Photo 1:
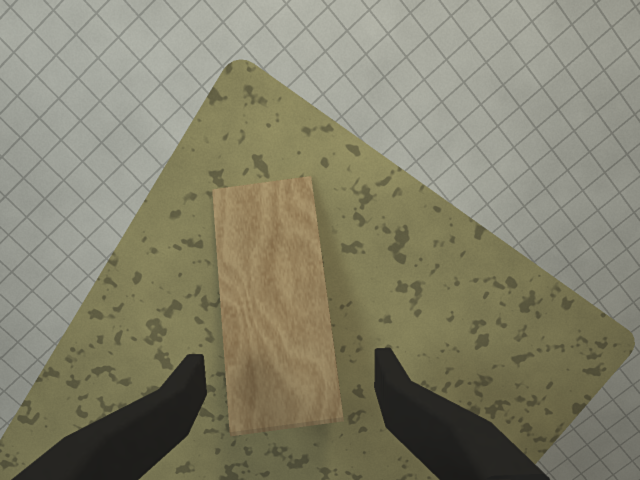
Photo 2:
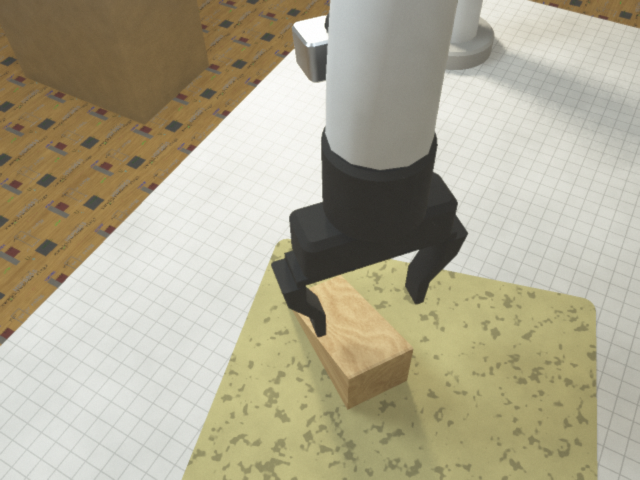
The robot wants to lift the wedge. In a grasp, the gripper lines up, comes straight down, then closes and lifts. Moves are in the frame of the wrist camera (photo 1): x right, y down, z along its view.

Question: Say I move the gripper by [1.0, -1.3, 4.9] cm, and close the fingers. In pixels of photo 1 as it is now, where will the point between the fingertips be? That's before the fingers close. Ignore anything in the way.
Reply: [317, 313]

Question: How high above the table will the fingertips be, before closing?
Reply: 1.1 cm

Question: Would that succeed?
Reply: No

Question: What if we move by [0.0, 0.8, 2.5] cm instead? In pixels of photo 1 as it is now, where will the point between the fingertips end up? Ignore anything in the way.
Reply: [294, 370]

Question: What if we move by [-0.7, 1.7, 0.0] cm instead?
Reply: [272, 418]

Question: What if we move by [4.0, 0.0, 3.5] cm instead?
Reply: [383, 347]

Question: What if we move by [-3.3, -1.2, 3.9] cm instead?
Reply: [227, 320]

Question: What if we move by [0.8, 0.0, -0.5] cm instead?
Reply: [310, 376]

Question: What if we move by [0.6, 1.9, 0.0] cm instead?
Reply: [306, 423]
